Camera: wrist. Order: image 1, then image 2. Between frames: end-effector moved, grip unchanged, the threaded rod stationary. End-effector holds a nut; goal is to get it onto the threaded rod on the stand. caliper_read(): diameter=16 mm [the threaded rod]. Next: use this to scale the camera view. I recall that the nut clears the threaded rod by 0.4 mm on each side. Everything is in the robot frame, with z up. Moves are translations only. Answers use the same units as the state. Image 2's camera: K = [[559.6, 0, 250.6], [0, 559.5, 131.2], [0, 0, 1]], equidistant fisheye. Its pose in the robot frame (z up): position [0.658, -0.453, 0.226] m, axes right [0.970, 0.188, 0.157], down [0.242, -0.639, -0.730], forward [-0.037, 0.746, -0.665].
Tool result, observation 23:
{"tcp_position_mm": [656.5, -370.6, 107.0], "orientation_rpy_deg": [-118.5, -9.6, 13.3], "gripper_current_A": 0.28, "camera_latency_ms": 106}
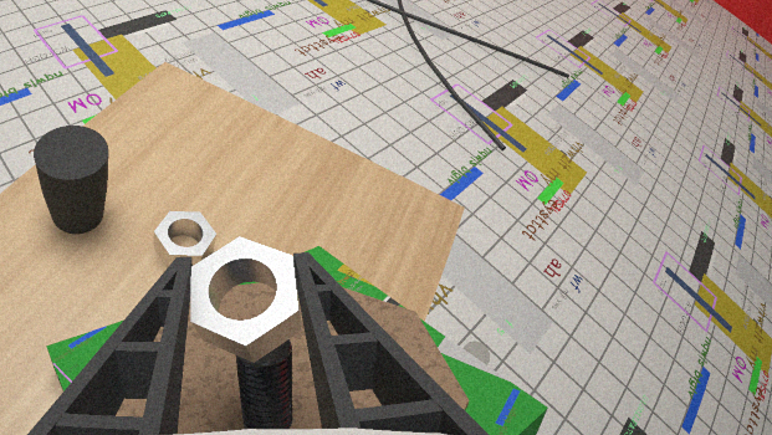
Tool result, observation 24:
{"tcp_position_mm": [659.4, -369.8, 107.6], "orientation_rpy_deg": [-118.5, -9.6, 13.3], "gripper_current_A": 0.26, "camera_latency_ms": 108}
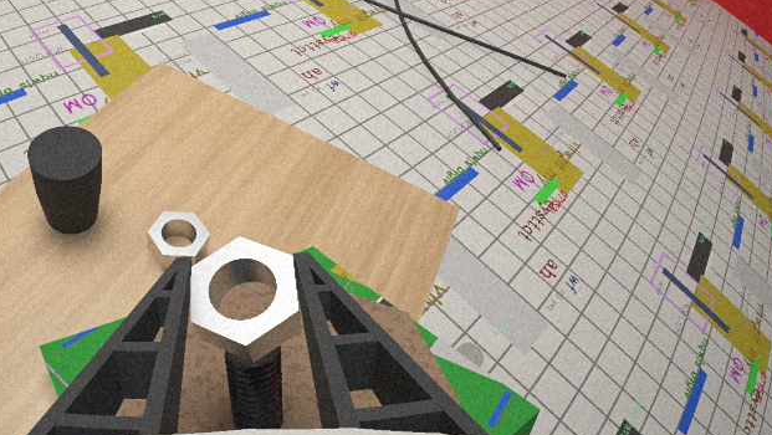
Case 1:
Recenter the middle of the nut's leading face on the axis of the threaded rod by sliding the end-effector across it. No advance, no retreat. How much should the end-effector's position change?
[-0.2, -0.1, 0.0]
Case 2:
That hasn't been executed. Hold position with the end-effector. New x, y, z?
[659.4, -369.8, 107.6]
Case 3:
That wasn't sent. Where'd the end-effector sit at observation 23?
[656.5, -370.6, 107.0]
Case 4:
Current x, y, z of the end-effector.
[659.4, -369.8, 107.6]
